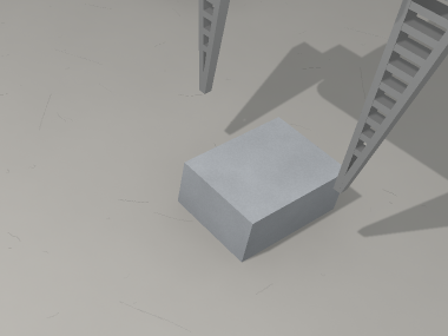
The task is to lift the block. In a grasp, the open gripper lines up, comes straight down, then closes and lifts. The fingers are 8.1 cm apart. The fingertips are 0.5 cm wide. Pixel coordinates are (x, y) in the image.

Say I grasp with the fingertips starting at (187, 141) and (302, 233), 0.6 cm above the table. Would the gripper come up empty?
No
